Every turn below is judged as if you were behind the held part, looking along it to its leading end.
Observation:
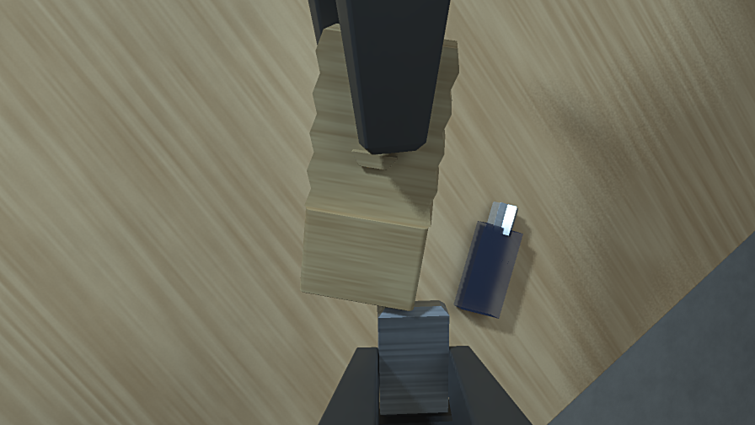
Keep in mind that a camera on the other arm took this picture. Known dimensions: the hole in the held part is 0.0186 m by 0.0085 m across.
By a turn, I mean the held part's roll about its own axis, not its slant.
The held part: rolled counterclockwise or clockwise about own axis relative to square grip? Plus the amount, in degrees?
23 degrees clockwise
